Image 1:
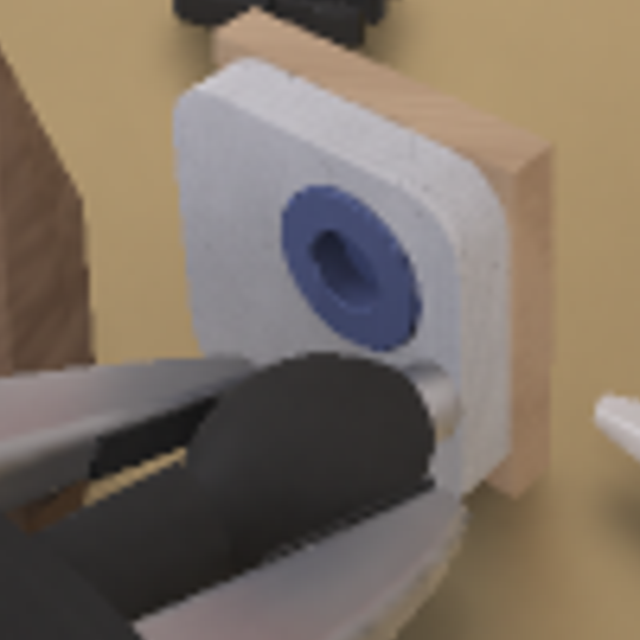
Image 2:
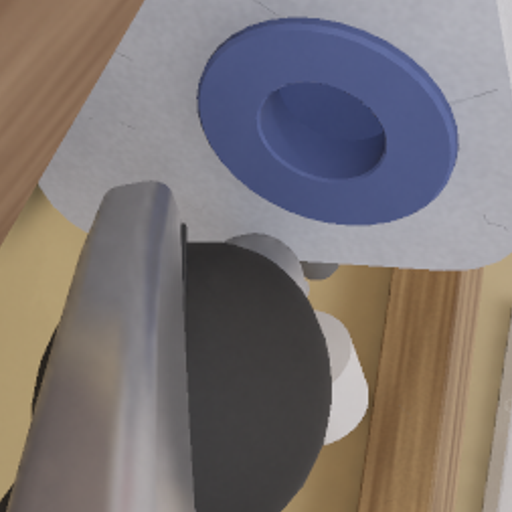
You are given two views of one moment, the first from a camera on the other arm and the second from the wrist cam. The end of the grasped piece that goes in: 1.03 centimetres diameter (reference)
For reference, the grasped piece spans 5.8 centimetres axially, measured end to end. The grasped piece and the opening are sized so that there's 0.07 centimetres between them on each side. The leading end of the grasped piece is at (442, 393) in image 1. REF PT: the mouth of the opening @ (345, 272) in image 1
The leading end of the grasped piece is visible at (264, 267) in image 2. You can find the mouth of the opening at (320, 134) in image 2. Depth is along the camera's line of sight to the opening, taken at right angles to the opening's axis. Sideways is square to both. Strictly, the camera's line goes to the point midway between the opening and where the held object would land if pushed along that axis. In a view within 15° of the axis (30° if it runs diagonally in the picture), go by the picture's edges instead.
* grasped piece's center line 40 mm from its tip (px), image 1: (168, 539)
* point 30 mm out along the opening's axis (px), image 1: (177, 400)
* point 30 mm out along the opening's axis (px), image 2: (207, 398)
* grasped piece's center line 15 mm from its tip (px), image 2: (208, 355)
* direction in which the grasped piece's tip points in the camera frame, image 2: [0.41, -0.49, 0.77]
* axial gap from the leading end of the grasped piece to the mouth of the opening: 1.1 mm
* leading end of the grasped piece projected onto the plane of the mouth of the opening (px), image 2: (267, 259)
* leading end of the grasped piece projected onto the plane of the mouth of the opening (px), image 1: (448, 388)
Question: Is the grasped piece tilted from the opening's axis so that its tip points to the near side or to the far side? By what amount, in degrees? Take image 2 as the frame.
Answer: far side, 12.3 deg
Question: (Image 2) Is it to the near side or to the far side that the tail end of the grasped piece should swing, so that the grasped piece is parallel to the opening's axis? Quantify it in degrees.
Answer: far side, 12.3 deg
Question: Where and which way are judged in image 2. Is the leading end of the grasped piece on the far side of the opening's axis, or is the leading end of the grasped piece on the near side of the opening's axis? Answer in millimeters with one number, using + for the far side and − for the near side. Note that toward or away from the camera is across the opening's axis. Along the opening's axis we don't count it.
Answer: 20.3
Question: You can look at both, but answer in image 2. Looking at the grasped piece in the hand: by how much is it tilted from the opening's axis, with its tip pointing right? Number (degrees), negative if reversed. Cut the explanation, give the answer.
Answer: 5.8
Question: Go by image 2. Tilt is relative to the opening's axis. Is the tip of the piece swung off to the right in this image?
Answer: Yes.
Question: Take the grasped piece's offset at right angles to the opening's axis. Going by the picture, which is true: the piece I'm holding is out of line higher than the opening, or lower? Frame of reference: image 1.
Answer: lower
